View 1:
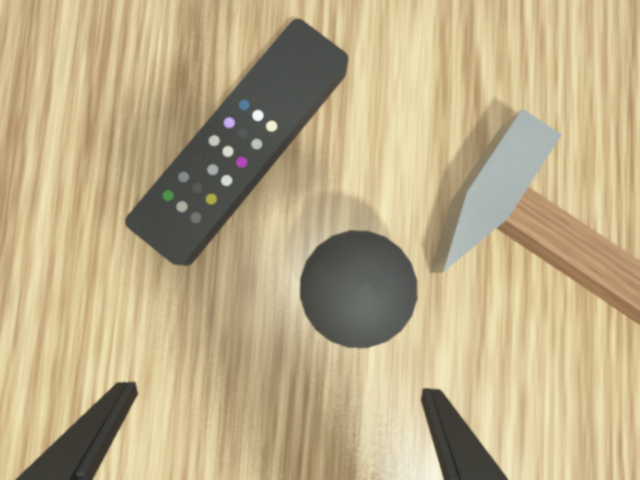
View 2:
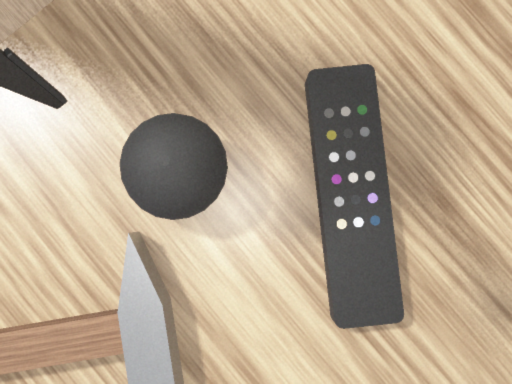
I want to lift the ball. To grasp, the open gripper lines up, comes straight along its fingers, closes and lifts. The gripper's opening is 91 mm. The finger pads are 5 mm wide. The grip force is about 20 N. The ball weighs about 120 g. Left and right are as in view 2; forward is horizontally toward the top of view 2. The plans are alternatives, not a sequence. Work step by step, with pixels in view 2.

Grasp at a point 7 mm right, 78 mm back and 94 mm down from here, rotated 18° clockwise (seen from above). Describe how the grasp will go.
Open fingertips: [123, 241] and [255, 179]
Their height above the table: 61 mm
Way in: clear.
Between the pads: nothing. They close 3 mm to the side of it.
Answer: The fingers miss it, and close on air.

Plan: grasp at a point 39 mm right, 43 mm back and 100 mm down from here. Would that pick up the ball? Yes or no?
Open fingertips: [189, 203] and [293, 108]
Their height above the table: 54 mm
Way in: a finger hits the ball at [175, 191].
Answer: No
